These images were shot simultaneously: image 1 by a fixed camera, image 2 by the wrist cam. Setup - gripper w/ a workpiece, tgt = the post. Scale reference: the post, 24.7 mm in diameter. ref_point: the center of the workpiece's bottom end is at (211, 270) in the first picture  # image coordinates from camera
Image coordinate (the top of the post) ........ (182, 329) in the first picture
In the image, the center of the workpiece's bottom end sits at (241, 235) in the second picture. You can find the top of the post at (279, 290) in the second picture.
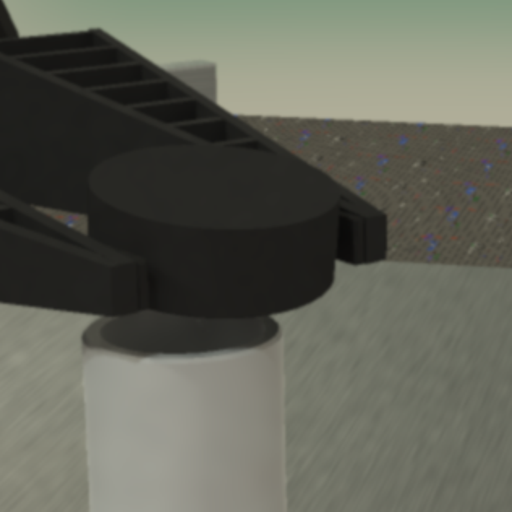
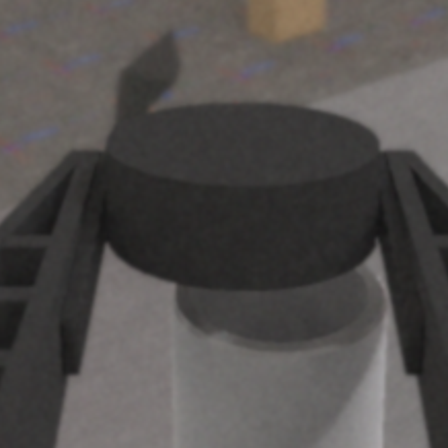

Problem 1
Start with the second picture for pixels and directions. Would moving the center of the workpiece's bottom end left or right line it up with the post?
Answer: Right
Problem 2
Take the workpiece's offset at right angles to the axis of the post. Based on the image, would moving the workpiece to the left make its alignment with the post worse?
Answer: Yes
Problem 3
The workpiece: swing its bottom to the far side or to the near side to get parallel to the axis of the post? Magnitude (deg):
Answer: 8 degrees to the far side
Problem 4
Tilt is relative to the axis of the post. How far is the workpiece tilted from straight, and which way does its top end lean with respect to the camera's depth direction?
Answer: 8 degrees, top end away from the camera
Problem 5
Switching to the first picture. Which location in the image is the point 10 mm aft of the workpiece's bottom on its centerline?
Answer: (215, 194)
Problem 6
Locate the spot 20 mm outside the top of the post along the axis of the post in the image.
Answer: (177, 169)
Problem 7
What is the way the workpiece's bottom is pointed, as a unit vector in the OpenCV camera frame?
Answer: [-0.10, 0.91, 0.41]
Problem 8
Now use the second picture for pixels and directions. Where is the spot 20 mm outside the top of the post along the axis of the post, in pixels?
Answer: (280, 129)
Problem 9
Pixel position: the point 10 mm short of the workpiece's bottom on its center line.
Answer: (242, 150)
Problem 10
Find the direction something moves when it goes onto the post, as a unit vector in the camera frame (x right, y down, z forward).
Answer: [0.00, 0.95, 0.32]
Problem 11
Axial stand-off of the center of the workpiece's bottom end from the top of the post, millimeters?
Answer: 6.8 mm
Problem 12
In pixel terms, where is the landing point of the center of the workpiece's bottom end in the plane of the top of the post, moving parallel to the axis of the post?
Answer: (242, 288)
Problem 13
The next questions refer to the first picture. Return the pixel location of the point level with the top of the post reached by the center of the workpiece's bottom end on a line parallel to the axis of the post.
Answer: (213, 323)
